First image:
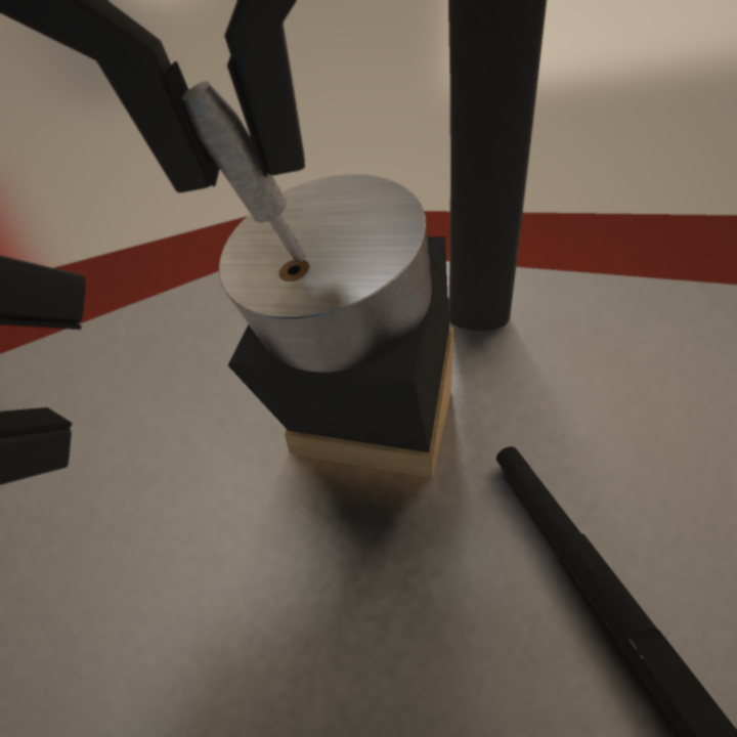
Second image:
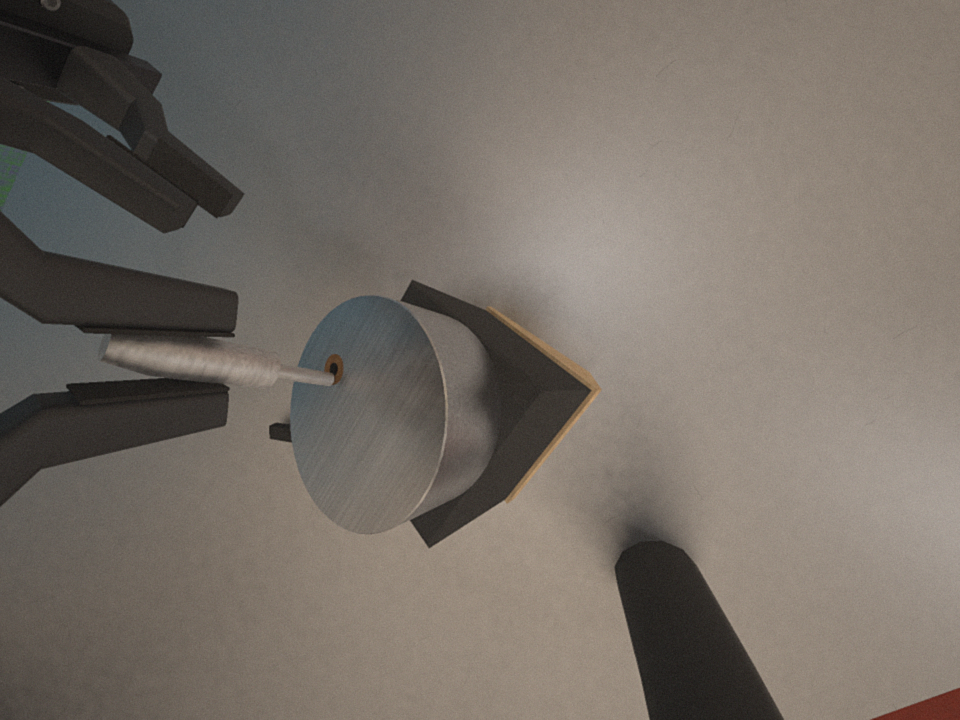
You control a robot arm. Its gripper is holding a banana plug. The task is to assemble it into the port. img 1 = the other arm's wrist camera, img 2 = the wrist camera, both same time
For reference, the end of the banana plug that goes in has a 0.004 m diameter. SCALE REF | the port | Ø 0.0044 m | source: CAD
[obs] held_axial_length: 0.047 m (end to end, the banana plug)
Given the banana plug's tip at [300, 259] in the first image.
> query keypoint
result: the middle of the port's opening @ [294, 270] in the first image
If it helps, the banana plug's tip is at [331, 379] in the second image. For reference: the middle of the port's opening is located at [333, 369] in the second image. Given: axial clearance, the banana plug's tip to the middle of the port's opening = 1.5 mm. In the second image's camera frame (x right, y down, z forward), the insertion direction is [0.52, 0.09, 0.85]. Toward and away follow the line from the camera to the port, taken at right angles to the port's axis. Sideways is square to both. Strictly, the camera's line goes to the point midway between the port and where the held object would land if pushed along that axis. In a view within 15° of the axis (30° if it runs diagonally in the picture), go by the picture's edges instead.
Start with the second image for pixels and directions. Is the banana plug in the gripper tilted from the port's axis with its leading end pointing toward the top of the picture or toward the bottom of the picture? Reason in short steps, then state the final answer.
Leading end at [331, 379]
30 mm back along its center line: [214, 361]
If it were straight, that would be at [211, 376]
The difference has a component of 15.4 px toward the top of the picture
At about 4.42 px/mm, that's 15.4 / 4.42 = 3.5 mm
Its back end leans asin(3.5 / 30) = 7° that way, so its leading end points toward the bottom of the picture
Answer: down
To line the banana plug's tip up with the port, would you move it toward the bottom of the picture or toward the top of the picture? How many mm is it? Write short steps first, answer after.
Leading end at [331, 379], port at [333, 369]
Gap along the axis ≈ 1.5 mm
Pushed straight in, it lands at [336, 379]
Its miss has a component of 10.5 px toward the bottom of the picture
Scale that way ≈ 3.22 px/mm
Offset = 10.5 / 3.22 = 3.3 mm
Answer: up, 3.3 mm
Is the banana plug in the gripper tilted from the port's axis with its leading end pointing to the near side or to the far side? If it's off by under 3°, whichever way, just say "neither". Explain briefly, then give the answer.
Leading end at [331, 379]
30 mm back along its center line: [214, 361]
If it were straight, that would be at [211, 376]
The difference has a component of 0.3 px to the near side
At about 1.83 px/mm, that's 0.3 / 1.83 = 0.2 mm
Its back end leans asin(0.2 / 30) = 0° that way
Answer: neither
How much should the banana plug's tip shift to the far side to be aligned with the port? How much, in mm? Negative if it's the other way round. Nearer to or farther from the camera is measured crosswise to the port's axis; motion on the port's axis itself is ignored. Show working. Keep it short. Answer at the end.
The second image: leading end at [331, 379], port at [333, 369]
The first image: leading end at [300, 259], port at [294, 270]
Let g be the gap along the axis, d the offset away from the second image's camera, and s the offset downward in the second image
s ≈ 3.3 mm
In the second image it looks 0.3 mm out along the axis: 0.83 g + 0.56 d - 0.01 s = 0.3
In the first image it looks 2.1 mm out along the axis: 0.8 g - 0.61 d - 0.01 s = 2.1
Solving: g = 1.5 mm, d = -1.6 mm
Answer: 1.6
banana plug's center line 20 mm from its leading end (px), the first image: [266, 202]
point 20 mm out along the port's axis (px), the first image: [266, 212]
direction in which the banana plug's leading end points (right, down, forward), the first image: [0.31, 0.49, 0.81]
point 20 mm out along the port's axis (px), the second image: [264, 365]
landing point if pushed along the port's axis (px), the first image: [302, 262]
